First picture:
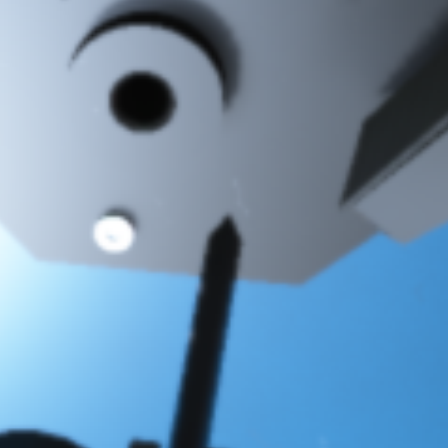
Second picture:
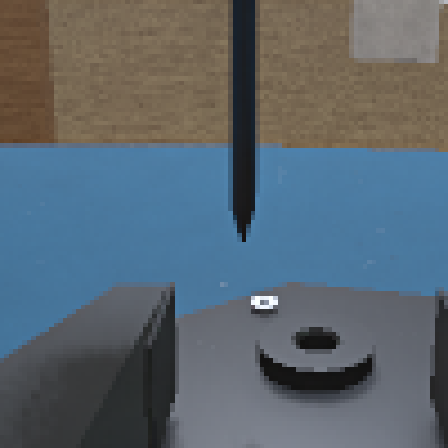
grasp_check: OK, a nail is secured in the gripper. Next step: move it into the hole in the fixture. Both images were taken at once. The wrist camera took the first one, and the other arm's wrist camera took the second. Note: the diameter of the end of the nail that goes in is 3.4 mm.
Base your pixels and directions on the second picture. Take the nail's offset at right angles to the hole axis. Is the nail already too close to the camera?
Yes

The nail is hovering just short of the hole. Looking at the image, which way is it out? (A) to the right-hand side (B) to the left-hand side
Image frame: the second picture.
B

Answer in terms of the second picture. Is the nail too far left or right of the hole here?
left
